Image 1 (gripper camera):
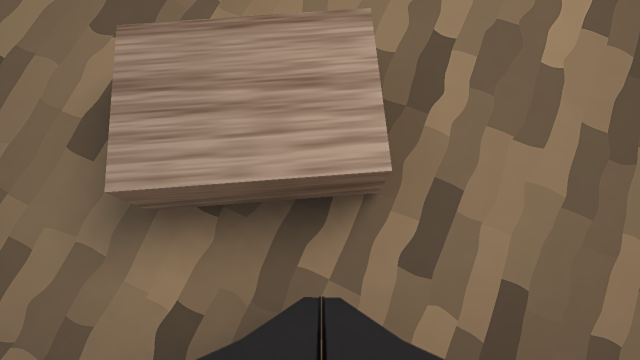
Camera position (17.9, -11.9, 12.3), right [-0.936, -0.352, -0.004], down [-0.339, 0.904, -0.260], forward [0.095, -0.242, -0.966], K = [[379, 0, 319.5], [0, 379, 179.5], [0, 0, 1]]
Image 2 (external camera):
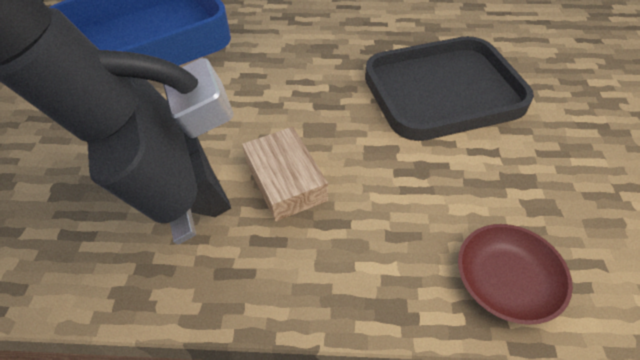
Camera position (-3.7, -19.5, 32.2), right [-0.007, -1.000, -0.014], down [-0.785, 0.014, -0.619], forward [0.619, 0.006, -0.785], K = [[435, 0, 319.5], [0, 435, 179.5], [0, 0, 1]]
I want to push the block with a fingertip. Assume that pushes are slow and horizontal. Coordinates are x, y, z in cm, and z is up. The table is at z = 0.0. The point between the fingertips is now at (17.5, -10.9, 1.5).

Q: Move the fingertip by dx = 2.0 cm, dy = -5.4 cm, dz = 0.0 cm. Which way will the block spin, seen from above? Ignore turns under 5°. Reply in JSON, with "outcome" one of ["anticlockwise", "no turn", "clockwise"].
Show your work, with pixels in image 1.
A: The push goes from (321, 324) to (321, 123).
In image 1, it goes mostly up.
The center of mass is at (254, 113).
The push's line passes right of the center of mass.
Pushing up, right of the center of mass, turns it counterclockwise.
Answer: {"outcome": "anticlockwise"}

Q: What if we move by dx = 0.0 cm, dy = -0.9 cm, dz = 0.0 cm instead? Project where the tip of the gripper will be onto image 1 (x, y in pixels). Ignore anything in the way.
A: (333, 292)

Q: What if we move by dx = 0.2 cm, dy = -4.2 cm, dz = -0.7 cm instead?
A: (363, 184)
